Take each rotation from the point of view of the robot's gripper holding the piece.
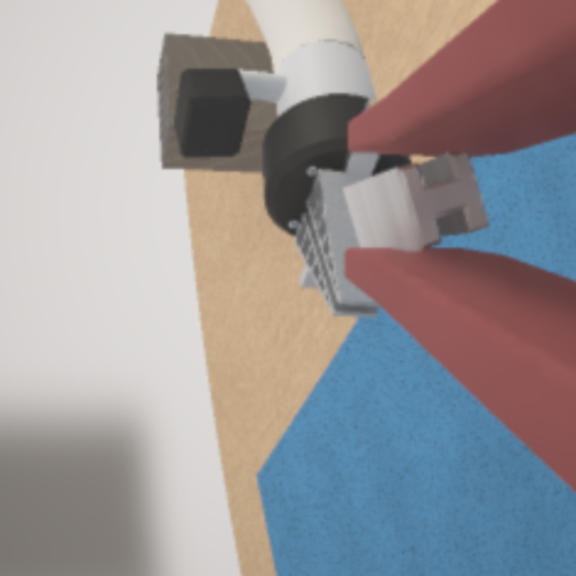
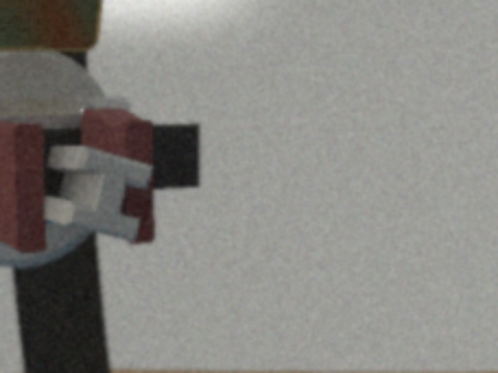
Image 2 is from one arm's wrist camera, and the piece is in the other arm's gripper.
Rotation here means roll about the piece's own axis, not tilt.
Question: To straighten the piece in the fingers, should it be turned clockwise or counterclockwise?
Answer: Clockwise

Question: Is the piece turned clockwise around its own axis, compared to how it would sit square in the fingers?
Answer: No
